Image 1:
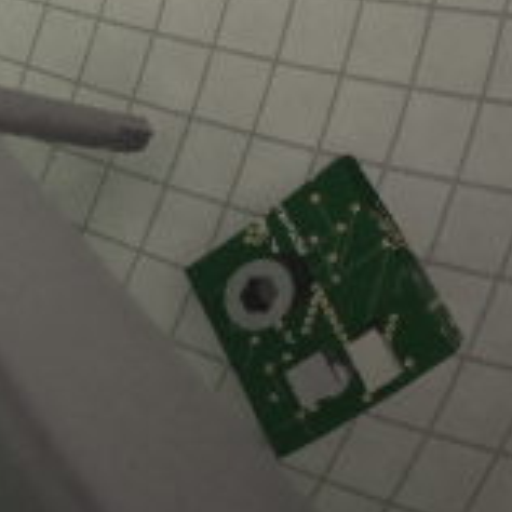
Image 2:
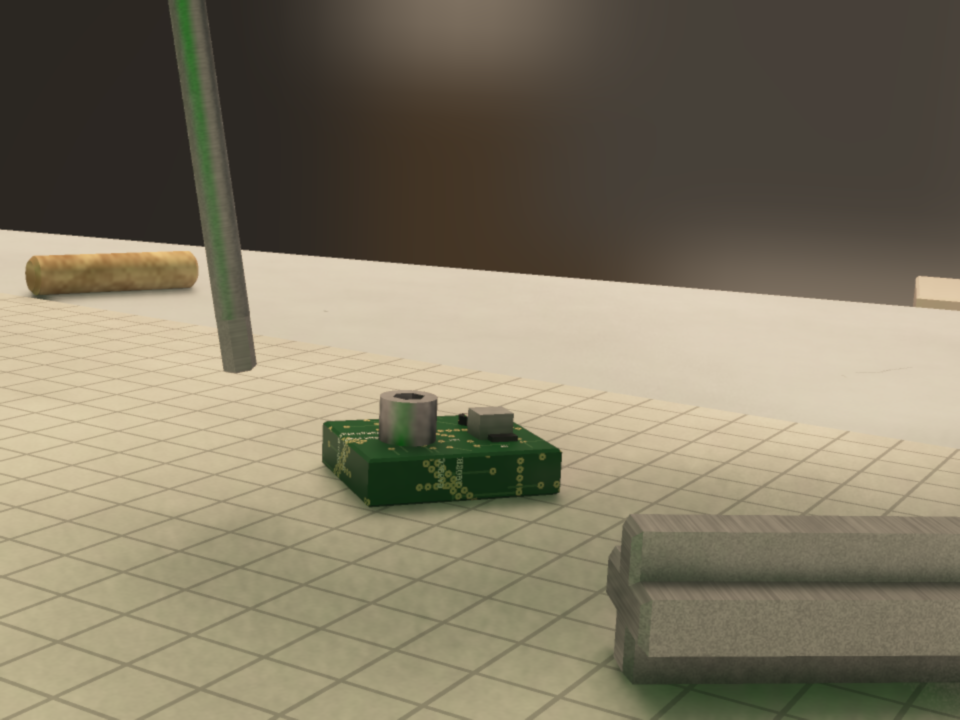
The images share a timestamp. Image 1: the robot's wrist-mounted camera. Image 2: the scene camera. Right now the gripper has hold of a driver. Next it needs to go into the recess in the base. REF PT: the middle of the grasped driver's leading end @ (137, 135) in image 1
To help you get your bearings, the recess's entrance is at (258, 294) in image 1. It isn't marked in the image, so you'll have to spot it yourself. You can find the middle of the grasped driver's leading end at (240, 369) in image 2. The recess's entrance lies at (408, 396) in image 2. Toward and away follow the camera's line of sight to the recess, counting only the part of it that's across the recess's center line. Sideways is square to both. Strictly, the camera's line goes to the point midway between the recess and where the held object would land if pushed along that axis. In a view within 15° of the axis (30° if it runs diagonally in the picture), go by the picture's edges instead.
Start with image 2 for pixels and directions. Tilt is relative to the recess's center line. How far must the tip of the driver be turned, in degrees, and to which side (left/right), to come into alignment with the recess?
9 degrees, left
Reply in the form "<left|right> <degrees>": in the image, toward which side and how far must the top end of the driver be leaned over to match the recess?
right 9
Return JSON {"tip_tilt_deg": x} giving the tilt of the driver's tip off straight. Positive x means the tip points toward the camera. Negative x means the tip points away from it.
{"tip_tilt_deg": -2}
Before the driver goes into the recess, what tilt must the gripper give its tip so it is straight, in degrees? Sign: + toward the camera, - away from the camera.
+2°
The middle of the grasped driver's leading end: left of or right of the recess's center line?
left
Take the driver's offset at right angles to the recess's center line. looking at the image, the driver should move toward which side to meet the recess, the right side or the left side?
the right side
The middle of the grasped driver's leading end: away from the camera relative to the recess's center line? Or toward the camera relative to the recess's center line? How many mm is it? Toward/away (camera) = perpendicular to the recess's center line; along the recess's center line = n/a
11 mm toward
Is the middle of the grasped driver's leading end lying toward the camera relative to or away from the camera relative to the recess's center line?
toward
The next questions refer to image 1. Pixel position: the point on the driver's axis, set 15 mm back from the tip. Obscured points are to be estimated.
(84, 126)
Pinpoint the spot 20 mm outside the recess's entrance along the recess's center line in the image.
(202, 320)
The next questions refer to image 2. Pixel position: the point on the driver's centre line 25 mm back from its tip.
(220, 234)
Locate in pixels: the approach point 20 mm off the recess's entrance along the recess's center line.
(412, 294)
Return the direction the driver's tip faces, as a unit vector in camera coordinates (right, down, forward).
[0.10, 0.97, 0.23]
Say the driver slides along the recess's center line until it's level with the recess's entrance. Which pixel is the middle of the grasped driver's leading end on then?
(240, 405)
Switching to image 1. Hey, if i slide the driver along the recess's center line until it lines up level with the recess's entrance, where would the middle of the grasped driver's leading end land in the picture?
(157, 133)
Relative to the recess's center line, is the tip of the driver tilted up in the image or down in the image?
down
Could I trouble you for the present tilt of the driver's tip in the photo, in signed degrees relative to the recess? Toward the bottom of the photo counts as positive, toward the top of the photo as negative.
+9°
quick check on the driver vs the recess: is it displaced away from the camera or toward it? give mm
away from the camera, 14 mm
